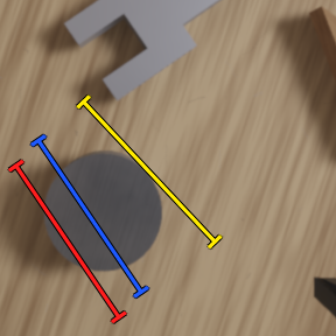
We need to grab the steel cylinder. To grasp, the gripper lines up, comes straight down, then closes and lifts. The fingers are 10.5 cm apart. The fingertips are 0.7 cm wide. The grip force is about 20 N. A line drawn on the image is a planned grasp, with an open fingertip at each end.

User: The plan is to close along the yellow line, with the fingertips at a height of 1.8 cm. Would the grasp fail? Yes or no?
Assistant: Yes
